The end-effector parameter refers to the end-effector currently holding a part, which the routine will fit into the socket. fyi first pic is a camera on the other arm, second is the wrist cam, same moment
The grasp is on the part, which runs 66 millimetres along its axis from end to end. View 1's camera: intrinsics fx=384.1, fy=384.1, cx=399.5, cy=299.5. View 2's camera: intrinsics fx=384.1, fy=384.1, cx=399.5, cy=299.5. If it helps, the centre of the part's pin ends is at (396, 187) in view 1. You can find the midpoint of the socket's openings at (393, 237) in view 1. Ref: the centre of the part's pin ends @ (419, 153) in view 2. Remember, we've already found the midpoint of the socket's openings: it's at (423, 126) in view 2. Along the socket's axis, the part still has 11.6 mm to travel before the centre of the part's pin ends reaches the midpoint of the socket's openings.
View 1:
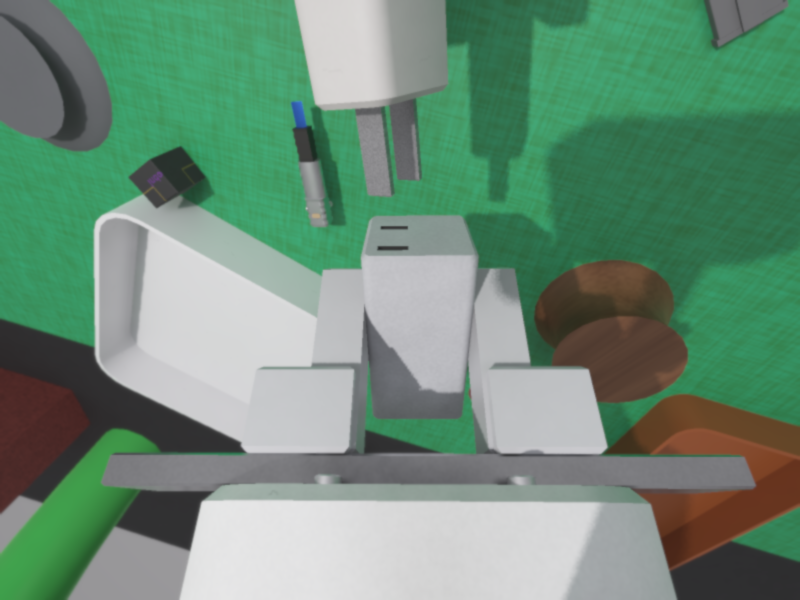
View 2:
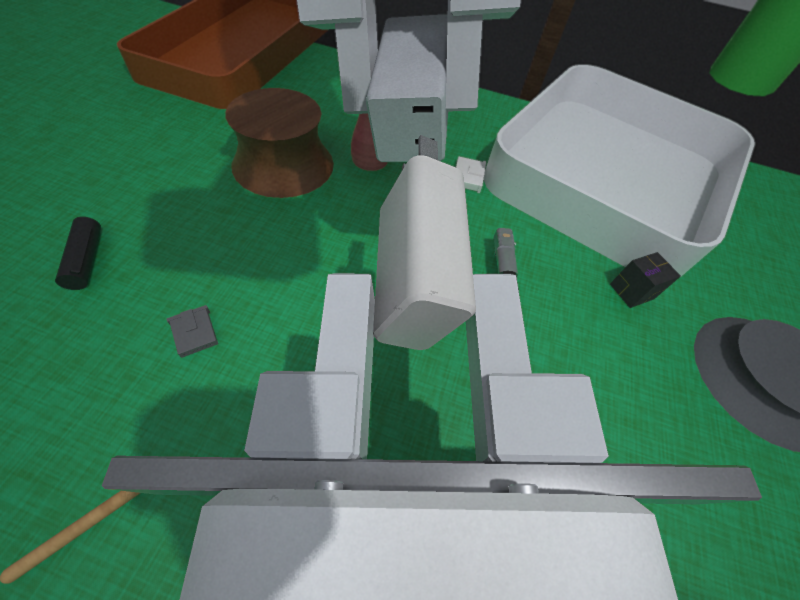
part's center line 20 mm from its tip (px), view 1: (385, 91)
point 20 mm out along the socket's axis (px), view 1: (391, 151)
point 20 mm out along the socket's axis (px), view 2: (419, 165)
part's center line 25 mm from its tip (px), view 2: (419, 208)
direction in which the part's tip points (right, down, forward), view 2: [0.02, -0.87, 0.50]
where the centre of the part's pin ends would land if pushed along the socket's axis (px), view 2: (421, 131)
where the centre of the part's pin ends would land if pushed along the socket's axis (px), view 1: (397, 233)
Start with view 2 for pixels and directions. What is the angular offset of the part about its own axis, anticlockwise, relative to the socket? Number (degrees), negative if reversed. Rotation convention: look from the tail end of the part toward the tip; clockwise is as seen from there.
-30.3
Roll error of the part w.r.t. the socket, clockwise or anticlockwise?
clockwise
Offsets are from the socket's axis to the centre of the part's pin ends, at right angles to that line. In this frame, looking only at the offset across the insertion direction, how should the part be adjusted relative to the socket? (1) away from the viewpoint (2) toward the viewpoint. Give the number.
2
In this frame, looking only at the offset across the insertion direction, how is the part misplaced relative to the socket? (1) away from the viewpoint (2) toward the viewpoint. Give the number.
1
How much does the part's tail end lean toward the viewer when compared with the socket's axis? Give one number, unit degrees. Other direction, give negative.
0.7
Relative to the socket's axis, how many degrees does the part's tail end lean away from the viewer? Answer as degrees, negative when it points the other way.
-0.7
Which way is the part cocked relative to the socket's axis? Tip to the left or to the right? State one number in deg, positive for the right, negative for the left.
-5.3
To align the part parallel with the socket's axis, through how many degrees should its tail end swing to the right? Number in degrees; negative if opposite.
-5.3
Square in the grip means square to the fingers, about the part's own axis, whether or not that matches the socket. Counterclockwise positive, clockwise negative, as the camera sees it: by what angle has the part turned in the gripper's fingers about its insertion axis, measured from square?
-25.5°
